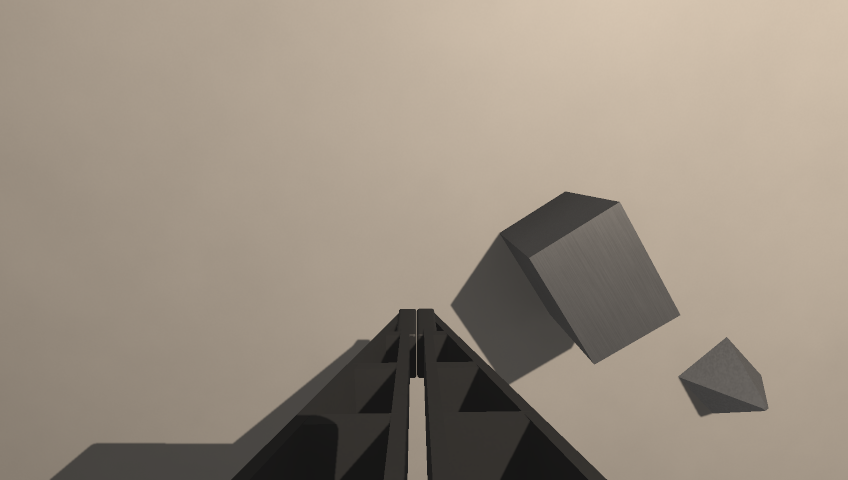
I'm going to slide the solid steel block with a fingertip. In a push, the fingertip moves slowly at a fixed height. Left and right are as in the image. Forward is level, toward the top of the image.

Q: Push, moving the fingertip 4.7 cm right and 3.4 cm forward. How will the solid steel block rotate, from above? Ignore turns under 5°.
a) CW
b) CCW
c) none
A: a

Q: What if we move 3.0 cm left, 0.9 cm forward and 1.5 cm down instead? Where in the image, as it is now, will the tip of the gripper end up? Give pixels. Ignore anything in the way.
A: [341, 291]

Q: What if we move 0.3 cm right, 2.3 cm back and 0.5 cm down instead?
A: [425, 374]

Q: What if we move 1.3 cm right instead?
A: [452, 327]
